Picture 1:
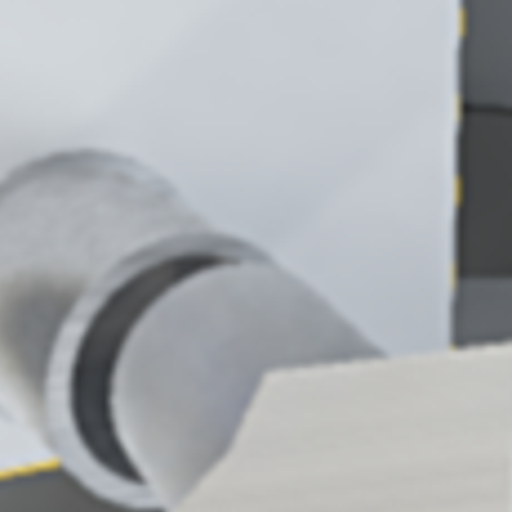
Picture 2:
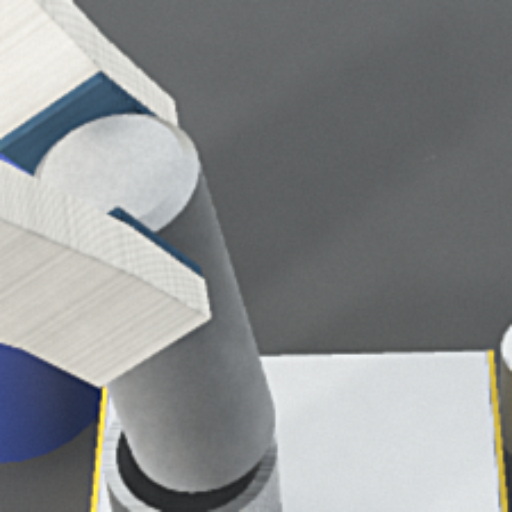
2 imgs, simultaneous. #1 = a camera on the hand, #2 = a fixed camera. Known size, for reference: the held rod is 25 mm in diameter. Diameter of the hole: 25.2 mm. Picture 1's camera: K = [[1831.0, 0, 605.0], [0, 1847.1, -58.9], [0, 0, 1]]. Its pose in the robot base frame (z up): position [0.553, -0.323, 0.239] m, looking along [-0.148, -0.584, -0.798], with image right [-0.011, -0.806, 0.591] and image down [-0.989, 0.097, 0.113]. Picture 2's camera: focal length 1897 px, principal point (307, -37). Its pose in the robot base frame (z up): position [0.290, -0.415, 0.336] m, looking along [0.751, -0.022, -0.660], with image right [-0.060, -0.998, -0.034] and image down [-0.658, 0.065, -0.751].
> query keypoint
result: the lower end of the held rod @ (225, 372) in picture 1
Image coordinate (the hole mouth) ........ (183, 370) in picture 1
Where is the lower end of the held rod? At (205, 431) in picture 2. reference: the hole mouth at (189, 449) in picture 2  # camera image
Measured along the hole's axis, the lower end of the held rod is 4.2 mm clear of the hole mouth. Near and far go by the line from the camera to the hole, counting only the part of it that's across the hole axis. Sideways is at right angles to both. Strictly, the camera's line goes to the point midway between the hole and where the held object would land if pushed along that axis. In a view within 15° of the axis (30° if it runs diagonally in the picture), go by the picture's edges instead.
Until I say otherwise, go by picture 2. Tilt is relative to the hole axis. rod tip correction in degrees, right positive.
-8

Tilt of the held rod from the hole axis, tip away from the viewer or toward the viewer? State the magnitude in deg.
1° away
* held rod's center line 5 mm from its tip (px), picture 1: (240, 389)
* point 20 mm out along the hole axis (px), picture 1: (266, 431)
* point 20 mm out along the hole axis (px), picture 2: (180, 378)
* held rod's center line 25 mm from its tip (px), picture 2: (174, 346)
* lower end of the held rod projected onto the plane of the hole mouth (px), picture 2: (206, 446)
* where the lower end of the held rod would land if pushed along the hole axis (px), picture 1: (208, 360)
